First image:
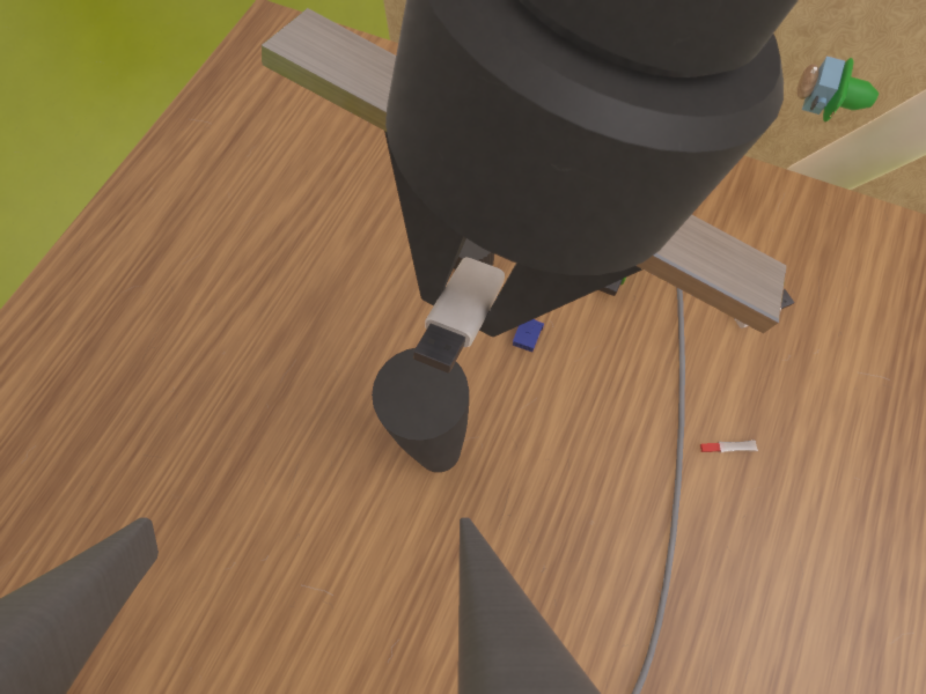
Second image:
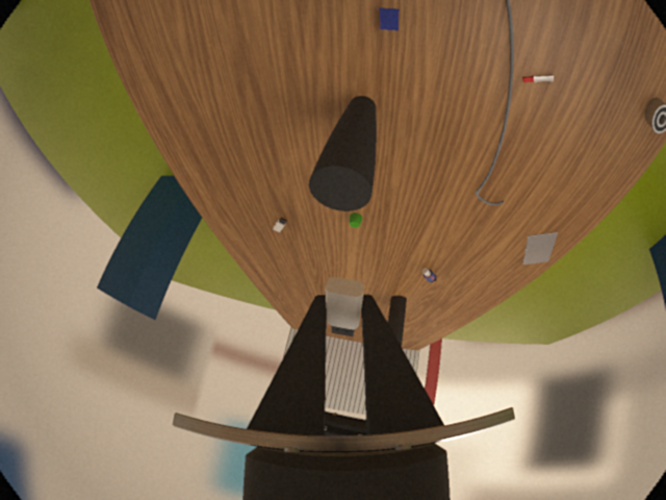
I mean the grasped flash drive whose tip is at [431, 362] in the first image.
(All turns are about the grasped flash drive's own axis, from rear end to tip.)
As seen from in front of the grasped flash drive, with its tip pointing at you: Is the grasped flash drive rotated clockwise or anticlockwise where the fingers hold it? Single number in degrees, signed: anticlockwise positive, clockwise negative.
12
